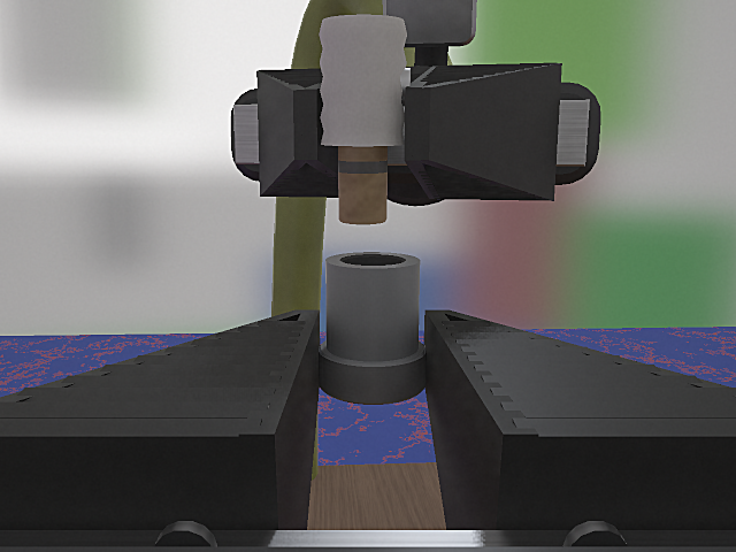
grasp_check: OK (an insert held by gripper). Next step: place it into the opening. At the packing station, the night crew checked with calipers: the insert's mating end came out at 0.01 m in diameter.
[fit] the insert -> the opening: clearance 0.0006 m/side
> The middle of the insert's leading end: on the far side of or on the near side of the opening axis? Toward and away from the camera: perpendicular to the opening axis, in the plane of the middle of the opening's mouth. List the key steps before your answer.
Leading end at x=362, y=220, opening at x=372, y=259
Gap along the axis ≈ 5.2 mm
Pushed straight in, it lands at x=362, y=245
Its miss has a component of 13.7 px to the far side
Scale that way ≈ 0.84 px/mm
Offset = 13.7 / 0.84 = 16.3 mm
So: far side

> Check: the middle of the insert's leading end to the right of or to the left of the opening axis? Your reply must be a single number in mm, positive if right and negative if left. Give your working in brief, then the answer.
Leading end at x=362, y=220, opening at x=372, y=259
Gap along the axis ≈ 5.2 mm
Pushed straight in, it lands at x=362, y=245
Its miss has a component of 10.0 px left
Scale that way ≈ 5.13 px/mm
Offset = 10.0 / 5.13 = 1.9 mm
So: -1.9
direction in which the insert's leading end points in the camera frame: [0.00, 0.97, 0.24]
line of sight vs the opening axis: 80°
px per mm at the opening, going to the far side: 1.0
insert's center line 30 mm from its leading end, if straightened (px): x=362, y=69
